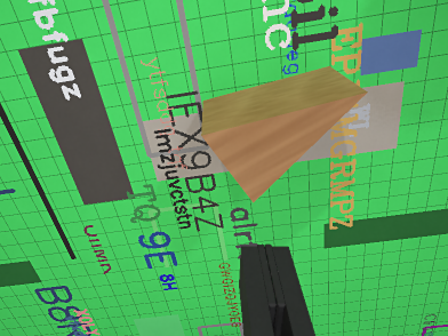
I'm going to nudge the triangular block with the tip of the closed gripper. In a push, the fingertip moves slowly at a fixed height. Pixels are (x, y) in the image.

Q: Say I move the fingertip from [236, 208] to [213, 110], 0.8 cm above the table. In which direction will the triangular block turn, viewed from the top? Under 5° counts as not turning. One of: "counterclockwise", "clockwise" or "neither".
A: clockwise
